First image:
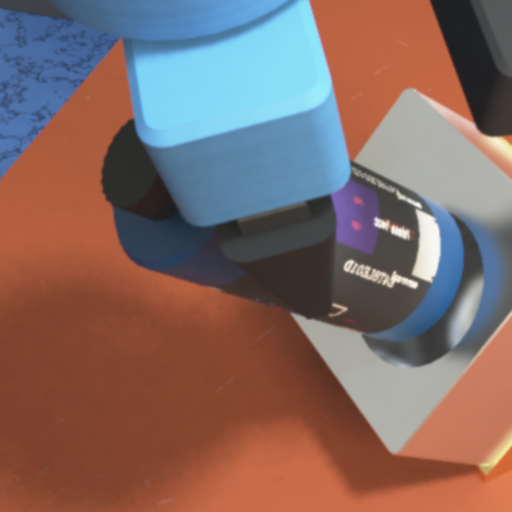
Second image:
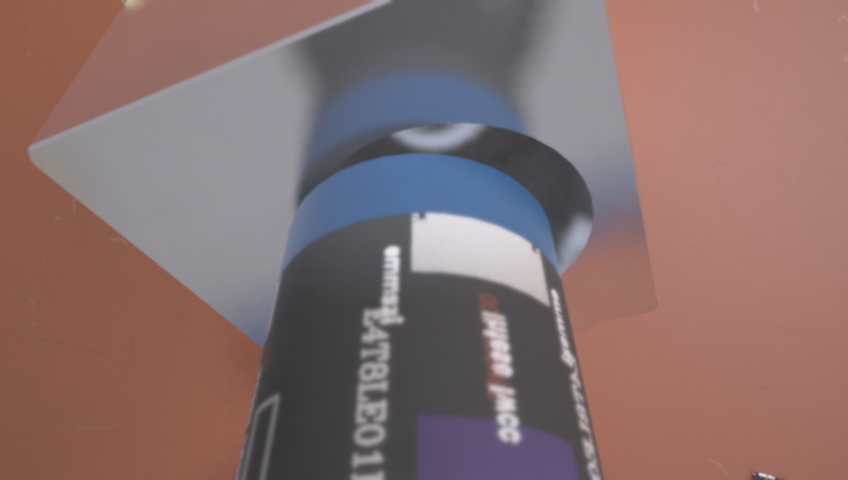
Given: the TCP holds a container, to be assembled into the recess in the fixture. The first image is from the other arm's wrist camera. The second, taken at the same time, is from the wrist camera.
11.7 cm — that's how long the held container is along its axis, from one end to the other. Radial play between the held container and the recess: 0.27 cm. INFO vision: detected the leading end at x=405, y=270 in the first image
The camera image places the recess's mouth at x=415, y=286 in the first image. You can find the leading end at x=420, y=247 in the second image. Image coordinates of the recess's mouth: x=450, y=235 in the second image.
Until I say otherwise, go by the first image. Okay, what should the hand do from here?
Shift the container 4.3 mm toward the bottom of the picture and 4.3 mm nearer to the camera. Then push it straight in.
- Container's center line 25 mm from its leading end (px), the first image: x=359, y=251
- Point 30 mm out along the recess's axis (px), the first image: x=358, y=267
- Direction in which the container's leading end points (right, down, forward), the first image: [0.61, 0.24, 0.75]
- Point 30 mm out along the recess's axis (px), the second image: x=458, y=372
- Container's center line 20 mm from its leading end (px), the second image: x=420, y=334
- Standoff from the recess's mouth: 2.9 mm
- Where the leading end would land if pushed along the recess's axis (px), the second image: x=419, y=236
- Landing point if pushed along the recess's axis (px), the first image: x=410, y=271
